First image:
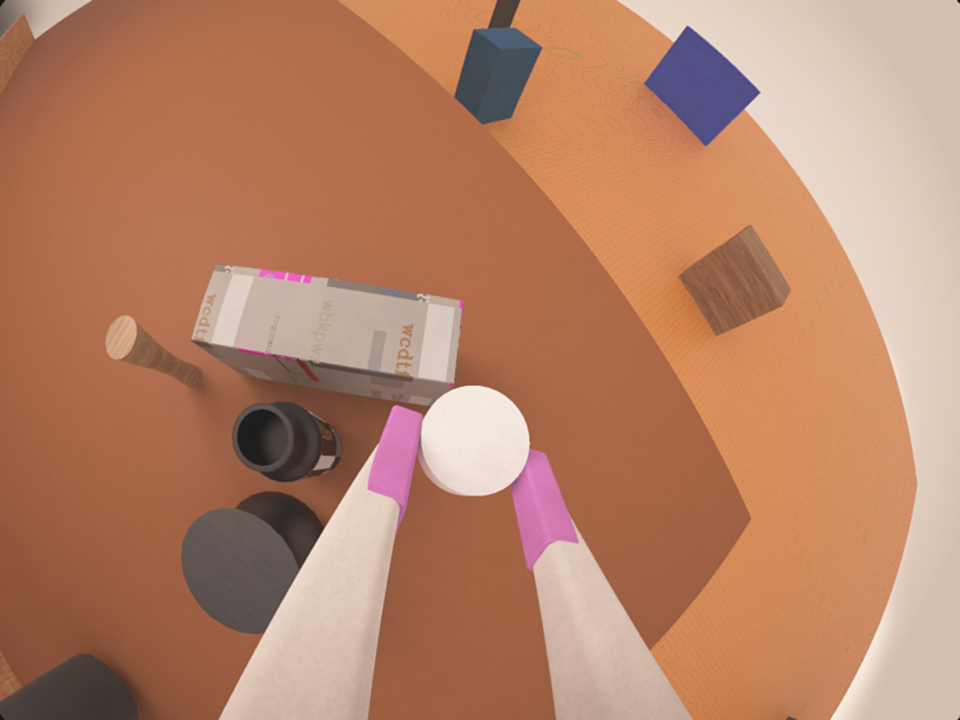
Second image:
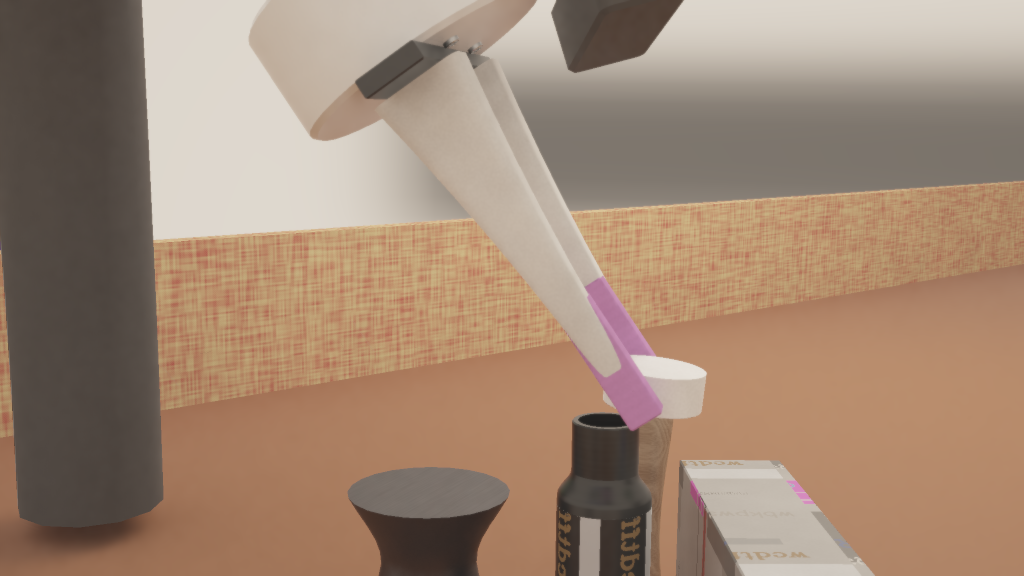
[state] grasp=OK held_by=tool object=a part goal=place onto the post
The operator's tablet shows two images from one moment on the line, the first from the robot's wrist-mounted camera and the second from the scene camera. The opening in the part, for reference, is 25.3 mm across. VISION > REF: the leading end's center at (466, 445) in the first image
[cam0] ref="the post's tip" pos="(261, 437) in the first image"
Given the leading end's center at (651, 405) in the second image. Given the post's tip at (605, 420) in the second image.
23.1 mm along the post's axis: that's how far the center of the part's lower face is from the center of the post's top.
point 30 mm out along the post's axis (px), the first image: (229, 430)
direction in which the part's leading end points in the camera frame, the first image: [-0.27, 0.35, 0.90]
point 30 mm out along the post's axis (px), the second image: (607, 339)
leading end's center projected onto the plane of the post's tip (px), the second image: (649, 478)
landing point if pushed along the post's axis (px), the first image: (453, 447)

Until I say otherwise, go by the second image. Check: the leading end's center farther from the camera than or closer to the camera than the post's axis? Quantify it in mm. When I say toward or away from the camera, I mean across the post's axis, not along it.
closer, 68 mm

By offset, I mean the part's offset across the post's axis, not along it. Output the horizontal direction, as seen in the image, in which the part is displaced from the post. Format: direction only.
right

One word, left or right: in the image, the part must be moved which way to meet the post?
left

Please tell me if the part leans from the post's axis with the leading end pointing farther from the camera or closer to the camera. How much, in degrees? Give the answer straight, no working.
farther, 0.2 degrees

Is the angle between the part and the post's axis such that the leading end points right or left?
left

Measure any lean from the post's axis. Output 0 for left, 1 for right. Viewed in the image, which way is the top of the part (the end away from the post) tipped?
1
